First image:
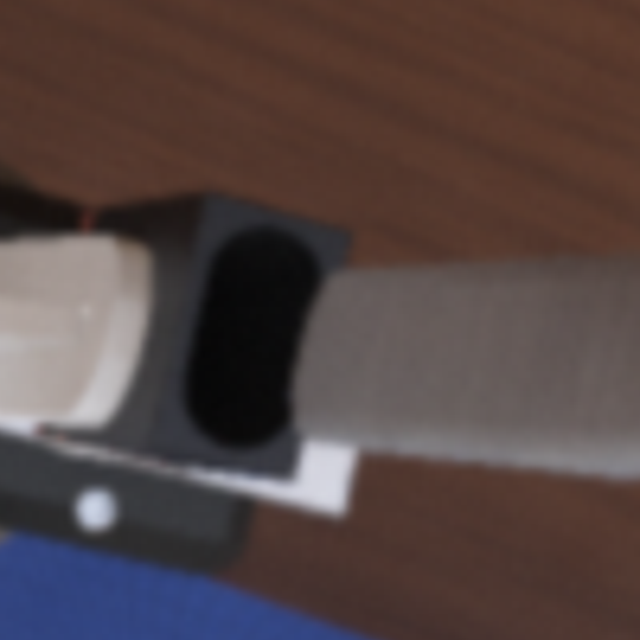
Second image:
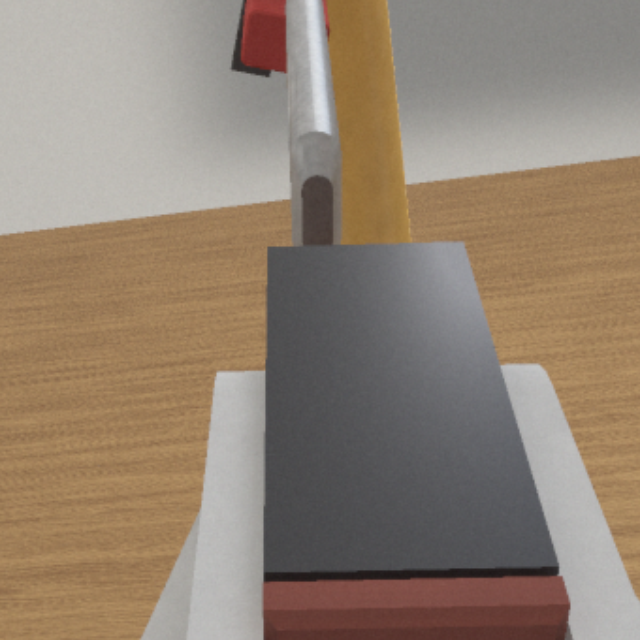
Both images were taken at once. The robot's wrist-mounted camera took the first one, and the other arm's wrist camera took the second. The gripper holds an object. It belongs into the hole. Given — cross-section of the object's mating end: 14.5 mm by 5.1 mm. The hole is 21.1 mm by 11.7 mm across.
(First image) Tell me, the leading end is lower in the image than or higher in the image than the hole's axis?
Lower

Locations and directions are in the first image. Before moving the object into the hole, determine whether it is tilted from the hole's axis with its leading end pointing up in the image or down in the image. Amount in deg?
0 deg

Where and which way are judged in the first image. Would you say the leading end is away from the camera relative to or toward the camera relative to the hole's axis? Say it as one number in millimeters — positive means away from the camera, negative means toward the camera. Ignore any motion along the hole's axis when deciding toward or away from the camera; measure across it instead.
-3

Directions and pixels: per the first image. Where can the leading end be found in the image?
(317, 357)

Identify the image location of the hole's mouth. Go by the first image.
(253, 337)

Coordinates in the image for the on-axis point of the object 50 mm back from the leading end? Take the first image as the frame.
(600, 363)

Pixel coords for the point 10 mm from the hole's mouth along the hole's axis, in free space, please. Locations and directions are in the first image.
(292, 337)

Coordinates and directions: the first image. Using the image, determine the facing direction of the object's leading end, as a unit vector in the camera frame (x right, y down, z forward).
[-0.26, -0.01, 0.97]

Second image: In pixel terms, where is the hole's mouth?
(362, 374)

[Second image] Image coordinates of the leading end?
(317, 216)

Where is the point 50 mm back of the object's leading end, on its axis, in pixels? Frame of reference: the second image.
(305, 51)

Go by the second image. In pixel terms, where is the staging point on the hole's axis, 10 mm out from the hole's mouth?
(355, 312)

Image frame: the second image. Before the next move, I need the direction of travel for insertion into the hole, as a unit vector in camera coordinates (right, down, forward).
[-0.01, 0.57, -0.82]

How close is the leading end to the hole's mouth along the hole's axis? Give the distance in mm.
25 mm

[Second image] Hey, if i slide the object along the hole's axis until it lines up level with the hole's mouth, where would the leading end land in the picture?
(326, 349)

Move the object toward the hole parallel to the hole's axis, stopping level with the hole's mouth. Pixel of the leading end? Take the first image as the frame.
(217, 355)
